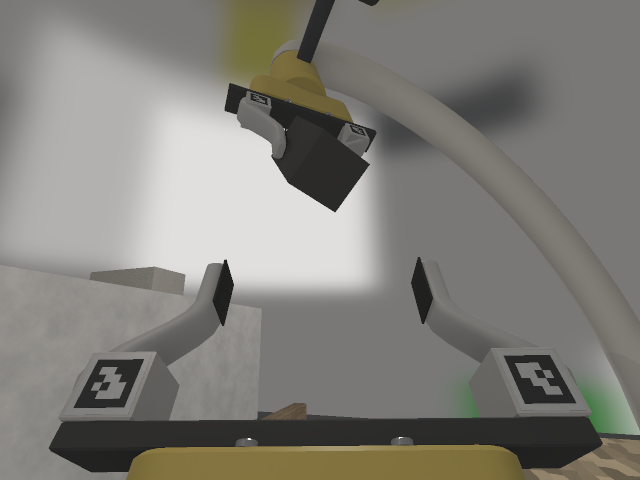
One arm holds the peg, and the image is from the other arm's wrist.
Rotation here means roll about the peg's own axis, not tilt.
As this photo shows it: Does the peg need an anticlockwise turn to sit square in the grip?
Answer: yes
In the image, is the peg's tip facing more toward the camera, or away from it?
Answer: toward
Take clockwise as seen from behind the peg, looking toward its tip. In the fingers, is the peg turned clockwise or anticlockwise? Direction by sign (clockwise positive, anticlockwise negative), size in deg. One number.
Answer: -19
